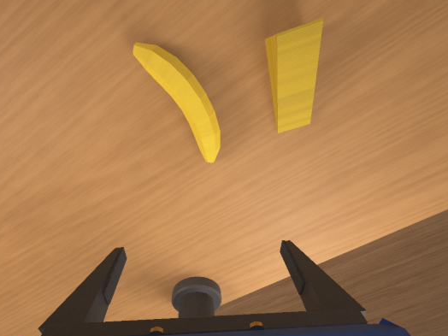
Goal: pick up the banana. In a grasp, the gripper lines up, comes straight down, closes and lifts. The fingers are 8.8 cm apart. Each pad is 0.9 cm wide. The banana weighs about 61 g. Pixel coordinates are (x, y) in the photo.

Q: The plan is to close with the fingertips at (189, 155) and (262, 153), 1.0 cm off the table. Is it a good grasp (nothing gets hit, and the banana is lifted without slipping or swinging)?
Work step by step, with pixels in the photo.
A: Way in: clear.
The fingers overlap it by 0.9 cm from their tips.
They meet a corner or a slope.
That's too steep for friction to hold.
Answer: No
